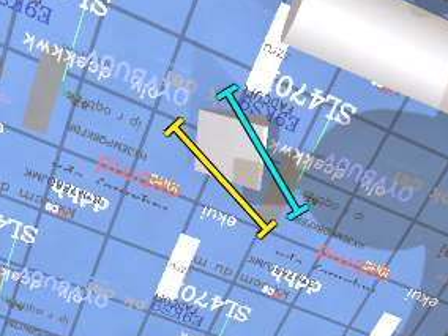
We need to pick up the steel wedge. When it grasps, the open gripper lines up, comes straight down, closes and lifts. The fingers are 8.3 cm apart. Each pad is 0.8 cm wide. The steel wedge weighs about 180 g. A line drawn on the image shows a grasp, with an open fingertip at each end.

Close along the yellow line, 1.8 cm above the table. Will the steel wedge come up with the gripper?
No
